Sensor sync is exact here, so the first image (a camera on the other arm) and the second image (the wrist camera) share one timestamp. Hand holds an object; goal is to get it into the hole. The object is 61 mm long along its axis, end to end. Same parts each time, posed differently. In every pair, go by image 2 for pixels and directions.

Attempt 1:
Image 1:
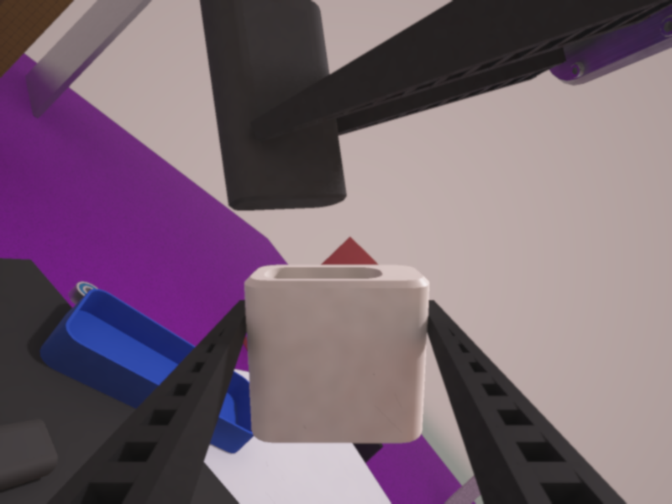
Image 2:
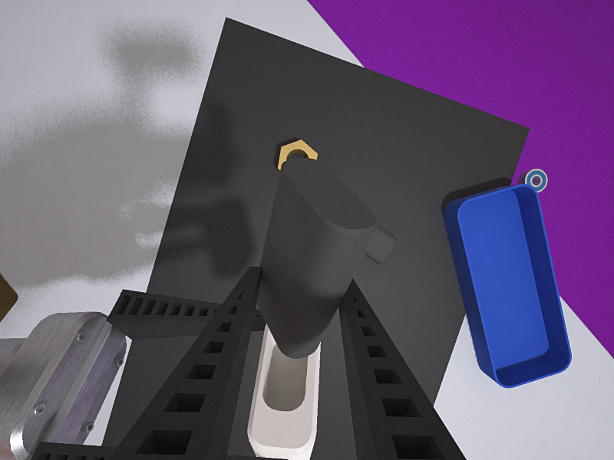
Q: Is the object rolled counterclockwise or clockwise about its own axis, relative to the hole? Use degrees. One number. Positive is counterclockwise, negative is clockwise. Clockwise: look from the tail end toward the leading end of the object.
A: 32
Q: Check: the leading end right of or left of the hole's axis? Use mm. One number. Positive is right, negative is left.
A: -0.9
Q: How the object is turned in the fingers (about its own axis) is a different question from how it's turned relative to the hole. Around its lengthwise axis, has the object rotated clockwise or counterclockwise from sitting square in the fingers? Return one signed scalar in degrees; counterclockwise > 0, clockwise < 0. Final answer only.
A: 29
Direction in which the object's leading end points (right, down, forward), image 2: [-0.24, 0.74, 0.63]

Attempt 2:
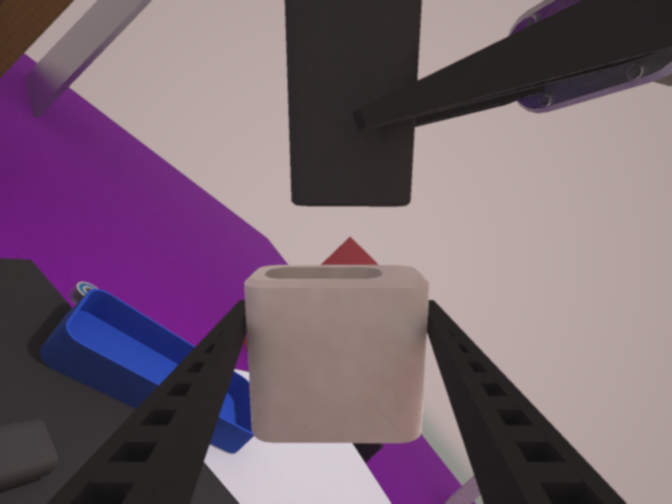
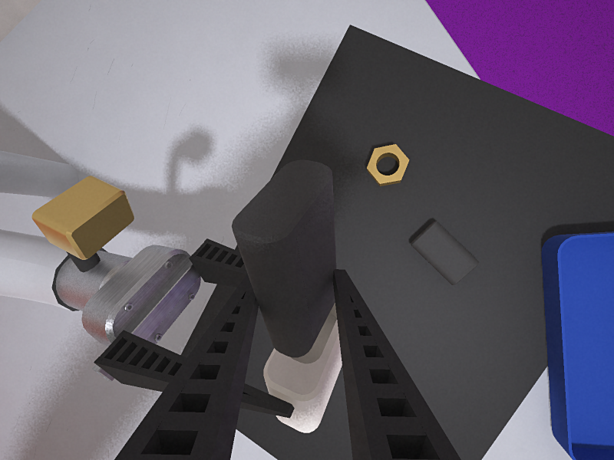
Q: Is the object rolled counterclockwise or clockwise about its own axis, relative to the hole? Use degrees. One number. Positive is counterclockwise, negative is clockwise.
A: -2
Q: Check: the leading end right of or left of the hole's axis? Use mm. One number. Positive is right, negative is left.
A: -3.2
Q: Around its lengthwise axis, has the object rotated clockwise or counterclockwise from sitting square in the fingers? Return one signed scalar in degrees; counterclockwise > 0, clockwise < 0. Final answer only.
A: -26
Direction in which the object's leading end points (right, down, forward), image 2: [0.09, 0.71, 0.70]

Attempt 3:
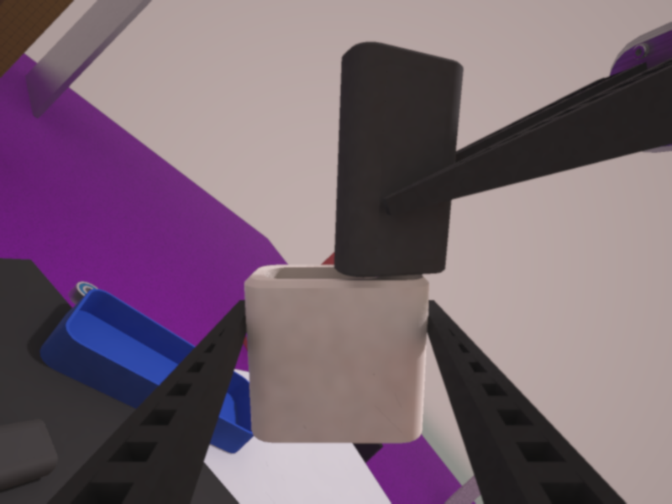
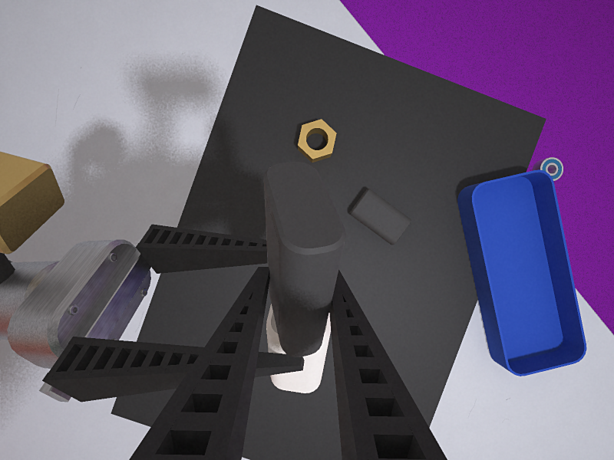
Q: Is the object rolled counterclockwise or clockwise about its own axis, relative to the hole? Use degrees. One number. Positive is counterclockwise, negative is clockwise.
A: 23
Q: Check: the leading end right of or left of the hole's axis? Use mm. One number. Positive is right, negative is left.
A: -3.8
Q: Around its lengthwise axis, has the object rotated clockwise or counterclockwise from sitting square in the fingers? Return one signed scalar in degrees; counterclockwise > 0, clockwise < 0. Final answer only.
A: 16
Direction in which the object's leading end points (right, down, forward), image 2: [-0.06, 0.67, 0.74]

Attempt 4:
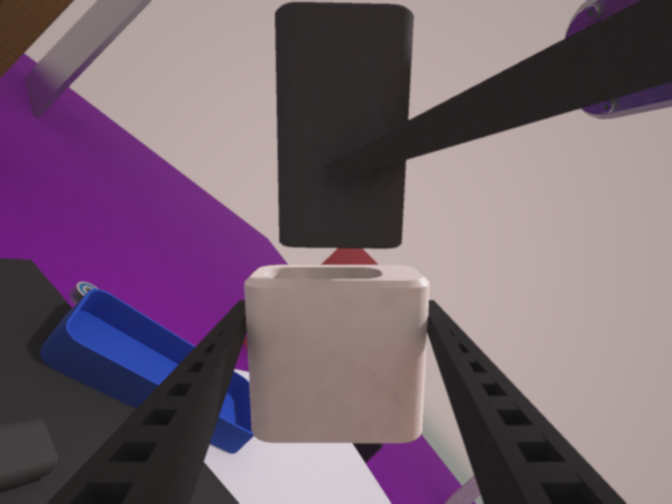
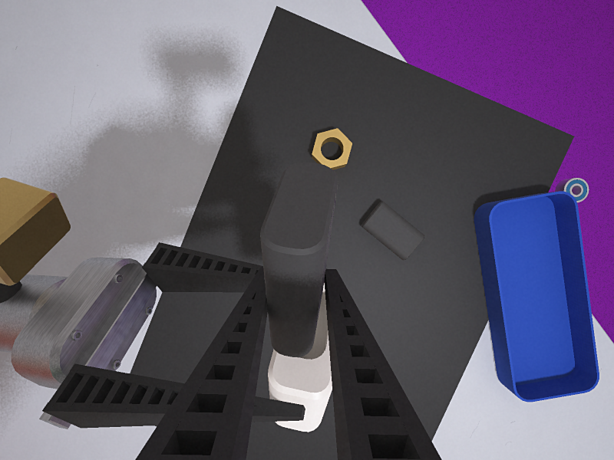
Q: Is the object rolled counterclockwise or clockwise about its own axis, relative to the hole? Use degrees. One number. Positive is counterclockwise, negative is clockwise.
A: 1
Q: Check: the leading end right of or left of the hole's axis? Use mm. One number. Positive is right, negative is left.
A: -5.4
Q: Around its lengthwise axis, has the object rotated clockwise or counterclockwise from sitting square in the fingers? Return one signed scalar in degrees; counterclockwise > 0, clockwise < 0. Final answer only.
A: -10
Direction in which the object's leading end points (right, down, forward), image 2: [-0.04, 0.67, 0.74]

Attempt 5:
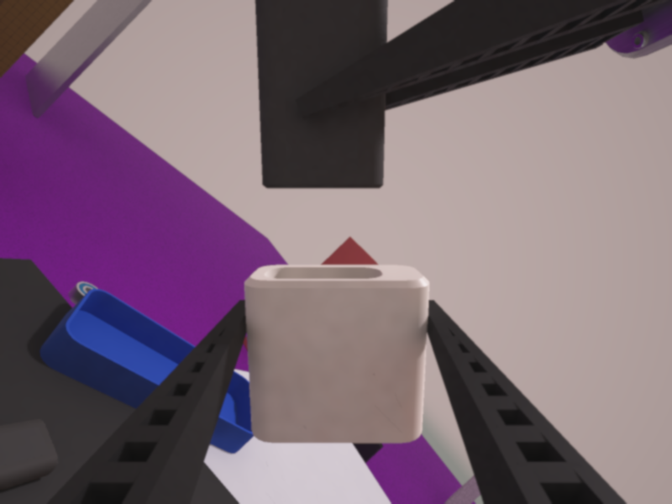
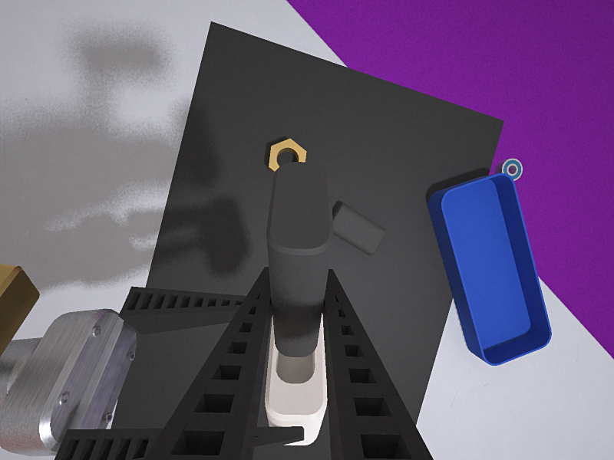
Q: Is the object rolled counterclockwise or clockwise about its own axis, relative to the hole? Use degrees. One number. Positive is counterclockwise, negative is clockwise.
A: 0
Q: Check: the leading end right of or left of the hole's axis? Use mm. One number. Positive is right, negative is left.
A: 0.0
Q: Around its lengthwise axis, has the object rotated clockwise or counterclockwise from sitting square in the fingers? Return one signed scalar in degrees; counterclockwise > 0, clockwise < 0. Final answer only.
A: 0
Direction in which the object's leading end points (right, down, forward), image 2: [-0.04, 0.67, 0.74]

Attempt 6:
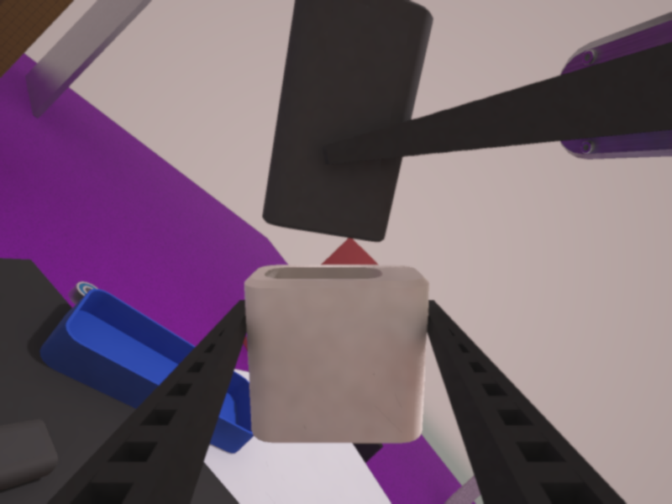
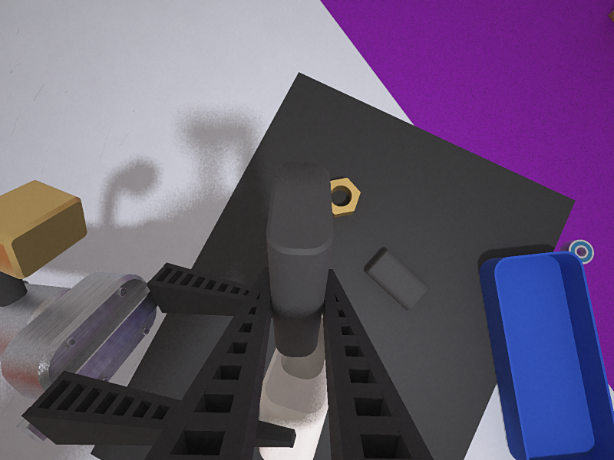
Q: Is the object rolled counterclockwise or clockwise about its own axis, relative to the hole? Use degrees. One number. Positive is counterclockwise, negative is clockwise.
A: 15
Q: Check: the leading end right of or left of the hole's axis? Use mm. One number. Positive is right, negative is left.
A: -6.4
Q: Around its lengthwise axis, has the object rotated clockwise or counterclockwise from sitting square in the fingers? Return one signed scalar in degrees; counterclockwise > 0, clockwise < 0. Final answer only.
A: 0
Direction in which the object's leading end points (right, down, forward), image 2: [-0.04, 0.67, 0.74]
